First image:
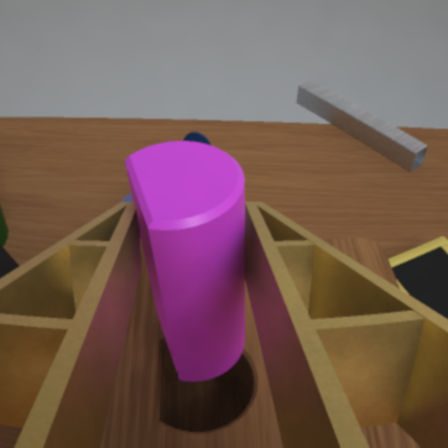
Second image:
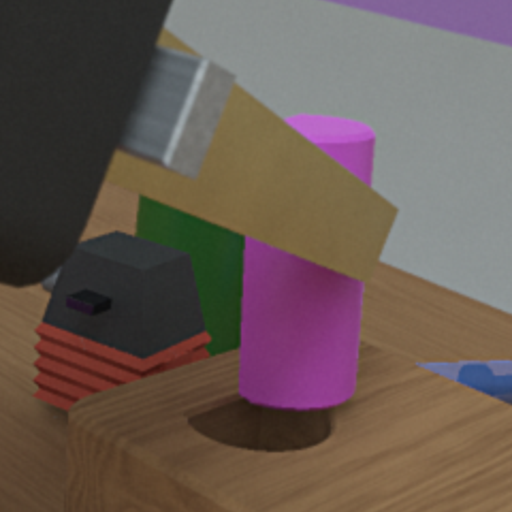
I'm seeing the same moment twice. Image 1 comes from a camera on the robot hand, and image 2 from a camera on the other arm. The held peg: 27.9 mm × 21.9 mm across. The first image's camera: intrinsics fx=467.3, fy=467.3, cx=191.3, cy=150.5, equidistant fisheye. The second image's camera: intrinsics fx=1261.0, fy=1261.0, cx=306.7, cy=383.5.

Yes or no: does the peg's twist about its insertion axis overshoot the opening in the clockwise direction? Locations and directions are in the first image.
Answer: No
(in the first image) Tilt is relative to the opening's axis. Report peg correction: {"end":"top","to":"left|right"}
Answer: {"end":"top","to":"right"}
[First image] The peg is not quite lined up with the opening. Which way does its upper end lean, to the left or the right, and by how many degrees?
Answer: To the left, 5°
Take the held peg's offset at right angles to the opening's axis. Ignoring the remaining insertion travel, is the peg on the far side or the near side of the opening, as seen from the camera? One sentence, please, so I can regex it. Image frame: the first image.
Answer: It is on the far side.
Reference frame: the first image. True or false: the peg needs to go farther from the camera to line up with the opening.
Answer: False
